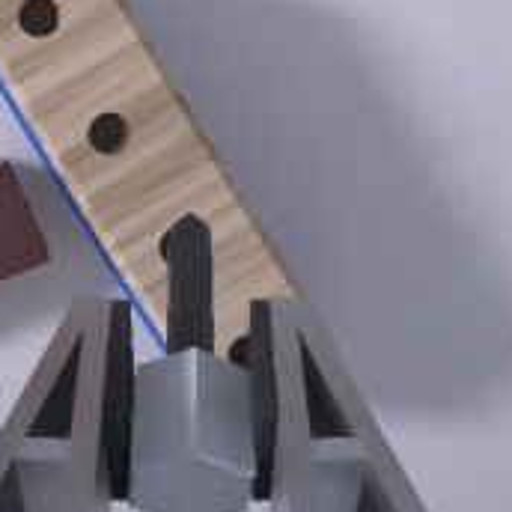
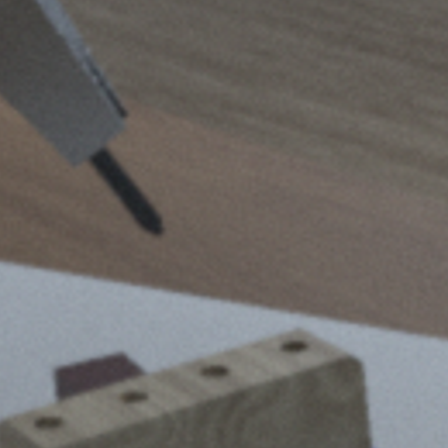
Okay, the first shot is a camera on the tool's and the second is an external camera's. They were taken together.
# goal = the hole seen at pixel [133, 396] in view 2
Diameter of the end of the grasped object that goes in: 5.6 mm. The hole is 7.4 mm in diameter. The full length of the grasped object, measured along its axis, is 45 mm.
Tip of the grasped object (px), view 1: (190, 217)
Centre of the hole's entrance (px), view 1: (179, 247)
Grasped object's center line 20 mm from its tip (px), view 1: (190, 323)
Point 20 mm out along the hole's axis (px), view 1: (198, 268)
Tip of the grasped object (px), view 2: (160, 234)
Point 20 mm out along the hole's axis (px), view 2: (124, 317)
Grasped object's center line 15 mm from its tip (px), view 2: (121, 184)
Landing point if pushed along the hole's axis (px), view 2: (177, 387)
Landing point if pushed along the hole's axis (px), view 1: (155, 187)

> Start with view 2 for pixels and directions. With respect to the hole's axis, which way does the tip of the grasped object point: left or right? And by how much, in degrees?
33° right

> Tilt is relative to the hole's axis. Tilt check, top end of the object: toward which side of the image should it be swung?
Right

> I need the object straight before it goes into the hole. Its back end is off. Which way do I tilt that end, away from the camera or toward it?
Toward the camera.

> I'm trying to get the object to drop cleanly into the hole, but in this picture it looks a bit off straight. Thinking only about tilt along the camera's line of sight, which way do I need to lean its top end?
Toward the camera

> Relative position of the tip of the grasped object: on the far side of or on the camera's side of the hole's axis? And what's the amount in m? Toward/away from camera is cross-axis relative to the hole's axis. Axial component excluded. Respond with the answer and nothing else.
0.0038 m to the far side

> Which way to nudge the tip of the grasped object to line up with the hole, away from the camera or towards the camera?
Towards

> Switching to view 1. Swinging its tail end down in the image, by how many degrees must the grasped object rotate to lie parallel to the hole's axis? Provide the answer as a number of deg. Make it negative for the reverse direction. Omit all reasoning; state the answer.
-33

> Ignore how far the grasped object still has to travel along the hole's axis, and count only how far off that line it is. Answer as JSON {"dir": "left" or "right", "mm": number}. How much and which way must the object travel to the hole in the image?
{"dir": "right", "mm": 4.2}
